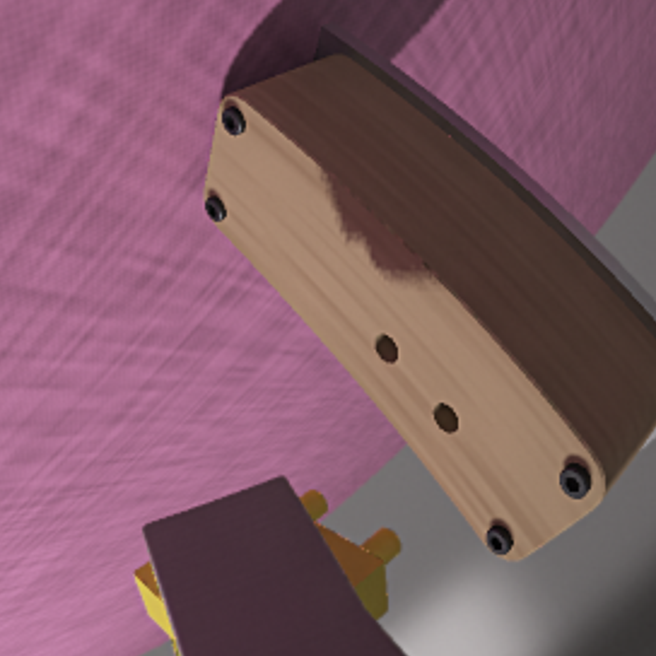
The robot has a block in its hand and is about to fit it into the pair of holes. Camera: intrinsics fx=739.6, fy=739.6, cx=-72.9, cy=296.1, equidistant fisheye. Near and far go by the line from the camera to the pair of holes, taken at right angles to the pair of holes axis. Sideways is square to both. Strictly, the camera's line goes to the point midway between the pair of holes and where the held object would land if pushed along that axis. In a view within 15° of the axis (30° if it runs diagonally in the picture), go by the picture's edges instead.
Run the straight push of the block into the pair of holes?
Not yet. Tilt the block's tail end 2° toward the top of the picture, pivoting on its leading end. Turn it 39° clockwise, as seen from its tail end. Shift the block 12 mm toward the top of the picture and 1 mm further from the camera. Then slide it straight in.

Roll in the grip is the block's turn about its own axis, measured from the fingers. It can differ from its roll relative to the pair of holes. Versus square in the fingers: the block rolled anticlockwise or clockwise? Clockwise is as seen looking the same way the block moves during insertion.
anticlockwise

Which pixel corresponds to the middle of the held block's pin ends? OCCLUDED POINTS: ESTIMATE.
[354, 518]

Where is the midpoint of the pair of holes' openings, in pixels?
[416, 382]

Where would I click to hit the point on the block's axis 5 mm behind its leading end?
[331, 537]

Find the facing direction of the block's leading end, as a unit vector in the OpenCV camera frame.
[0.88, -0.44, 0.16]

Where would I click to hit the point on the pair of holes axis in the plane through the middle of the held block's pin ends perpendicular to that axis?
[312, 458]

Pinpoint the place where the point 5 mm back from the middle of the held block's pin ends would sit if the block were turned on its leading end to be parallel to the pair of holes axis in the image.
[331, 535]

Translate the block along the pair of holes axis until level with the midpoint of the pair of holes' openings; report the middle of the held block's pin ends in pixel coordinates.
[456, 435]
